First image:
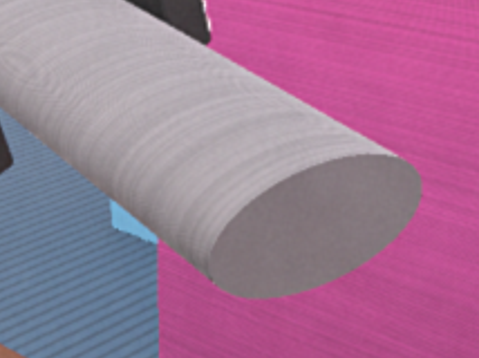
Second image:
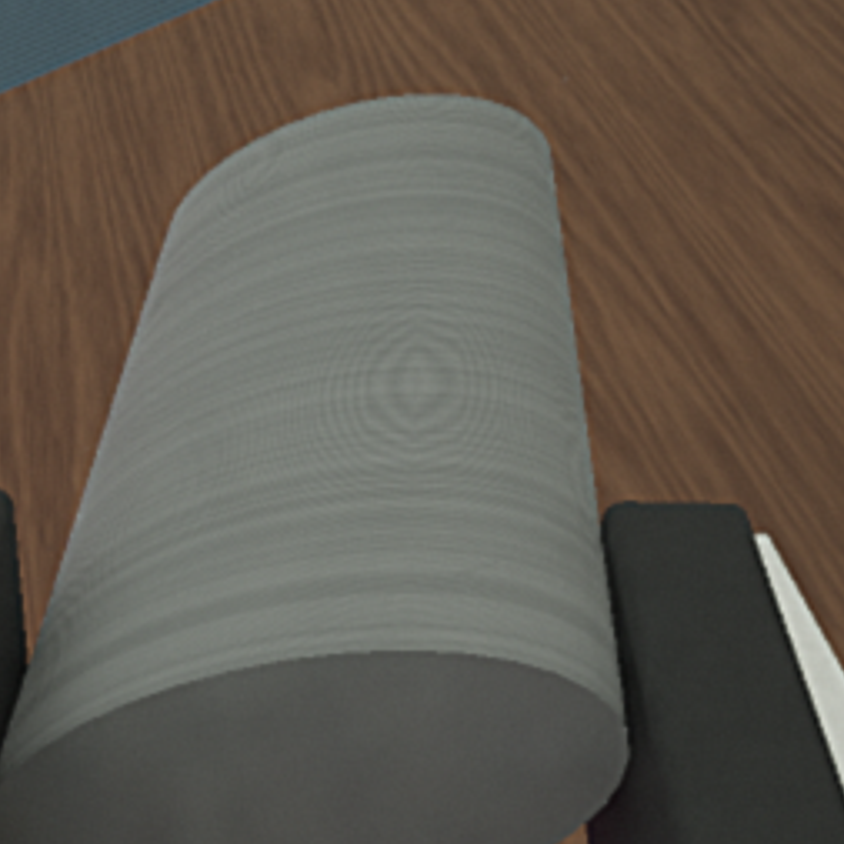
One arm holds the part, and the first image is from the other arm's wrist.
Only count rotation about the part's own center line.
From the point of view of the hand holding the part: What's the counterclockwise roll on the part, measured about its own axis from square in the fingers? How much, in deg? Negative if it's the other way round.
+20.0
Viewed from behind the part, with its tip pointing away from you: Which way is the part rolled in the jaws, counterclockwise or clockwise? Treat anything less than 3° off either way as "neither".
counterclockwise
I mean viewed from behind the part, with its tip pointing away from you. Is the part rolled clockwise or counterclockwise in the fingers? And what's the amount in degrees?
counterclockwise, 20.0°
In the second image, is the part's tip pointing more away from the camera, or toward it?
away
